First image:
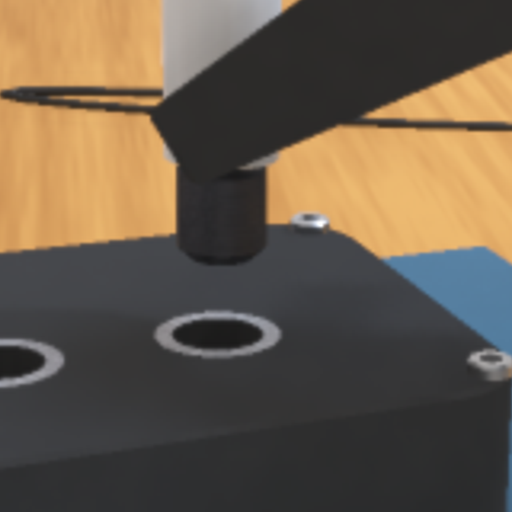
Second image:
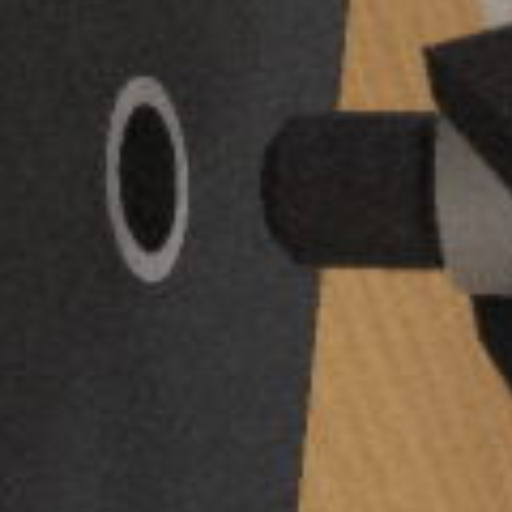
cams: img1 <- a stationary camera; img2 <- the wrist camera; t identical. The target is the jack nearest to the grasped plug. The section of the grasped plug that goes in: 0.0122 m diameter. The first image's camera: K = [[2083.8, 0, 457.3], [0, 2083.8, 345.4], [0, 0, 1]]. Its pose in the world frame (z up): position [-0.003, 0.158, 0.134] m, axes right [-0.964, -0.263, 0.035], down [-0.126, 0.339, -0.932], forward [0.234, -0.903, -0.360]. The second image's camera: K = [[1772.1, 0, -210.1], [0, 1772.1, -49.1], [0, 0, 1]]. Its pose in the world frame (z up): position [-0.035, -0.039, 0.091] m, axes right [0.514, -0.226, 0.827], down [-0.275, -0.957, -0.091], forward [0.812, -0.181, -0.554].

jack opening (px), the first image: (217, 334)
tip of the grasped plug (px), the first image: (221, 256)
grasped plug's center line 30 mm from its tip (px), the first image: (222, 35)
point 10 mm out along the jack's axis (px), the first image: (217, 264)
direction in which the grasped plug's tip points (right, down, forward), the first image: [-0.04, 0.94, 0.34]
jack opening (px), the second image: (148, 178)
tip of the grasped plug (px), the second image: (278, 189)
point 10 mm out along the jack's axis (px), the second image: (266, 175)
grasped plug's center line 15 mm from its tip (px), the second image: (475, 190)
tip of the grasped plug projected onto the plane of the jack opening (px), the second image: (150, 191)
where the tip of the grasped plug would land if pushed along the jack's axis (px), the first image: (222, 331)

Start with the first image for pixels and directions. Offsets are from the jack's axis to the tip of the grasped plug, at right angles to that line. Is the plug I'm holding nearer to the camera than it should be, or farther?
It's farther than it should be.

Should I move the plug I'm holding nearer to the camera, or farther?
I should move it nearer.

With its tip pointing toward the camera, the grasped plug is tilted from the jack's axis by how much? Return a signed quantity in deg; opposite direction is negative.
1

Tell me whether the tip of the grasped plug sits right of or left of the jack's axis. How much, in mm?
right, 0.6 mm
